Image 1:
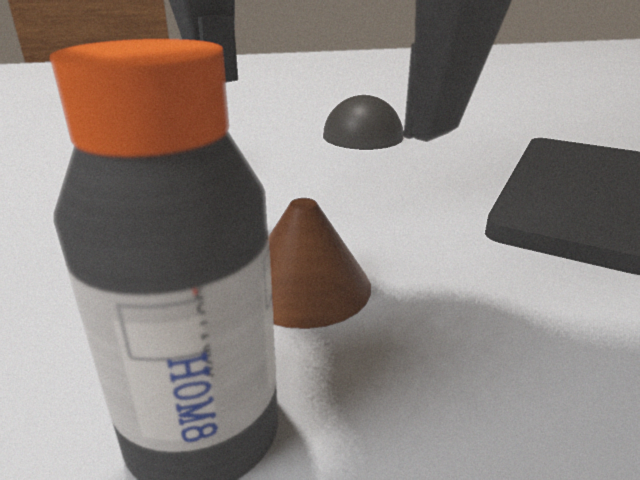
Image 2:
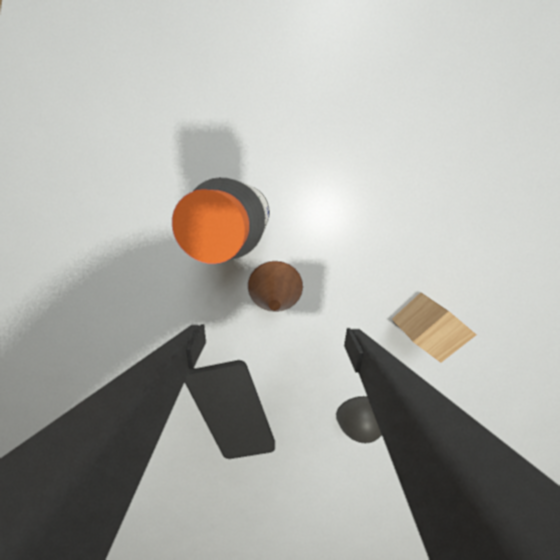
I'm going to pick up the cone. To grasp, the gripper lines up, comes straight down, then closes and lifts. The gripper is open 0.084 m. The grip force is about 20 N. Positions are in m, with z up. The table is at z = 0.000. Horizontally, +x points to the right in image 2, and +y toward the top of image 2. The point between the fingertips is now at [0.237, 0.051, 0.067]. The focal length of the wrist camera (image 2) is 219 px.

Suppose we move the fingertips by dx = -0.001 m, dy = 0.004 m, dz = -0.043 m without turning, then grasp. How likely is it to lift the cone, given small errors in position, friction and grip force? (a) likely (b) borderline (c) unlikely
b

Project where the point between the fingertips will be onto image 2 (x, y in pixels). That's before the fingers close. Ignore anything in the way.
[275, 297]

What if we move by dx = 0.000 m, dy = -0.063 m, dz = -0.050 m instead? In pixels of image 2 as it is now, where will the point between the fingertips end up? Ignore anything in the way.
[276, 360]

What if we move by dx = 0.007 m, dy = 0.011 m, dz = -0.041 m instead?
[285, 290]

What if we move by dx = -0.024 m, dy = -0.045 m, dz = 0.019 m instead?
[236, 417]

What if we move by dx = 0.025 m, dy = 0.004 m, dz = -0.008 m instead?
[315, 321]
